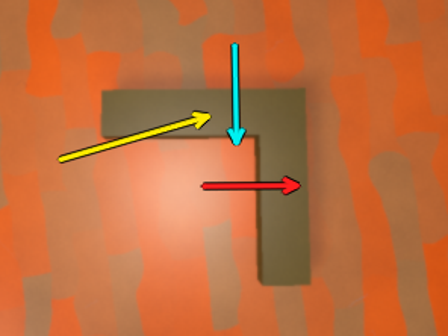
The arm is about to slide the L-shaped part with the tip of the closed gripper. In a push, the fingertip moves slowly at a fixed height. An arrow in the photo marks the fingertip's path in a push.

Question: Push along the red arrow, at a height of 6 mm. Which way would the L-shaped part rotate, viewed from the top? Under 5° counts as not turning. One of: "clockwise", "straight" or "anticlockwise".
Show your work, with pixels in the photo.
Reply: The push goes from (204, 186) to (297, 185).
In the photo, it goes mostly right.
The center of mass is at (235, 153).
The push's line passes below the center of mass.
Pushing right, below the center of mass, turns it counterclockwise.
Answer: anticlockwise
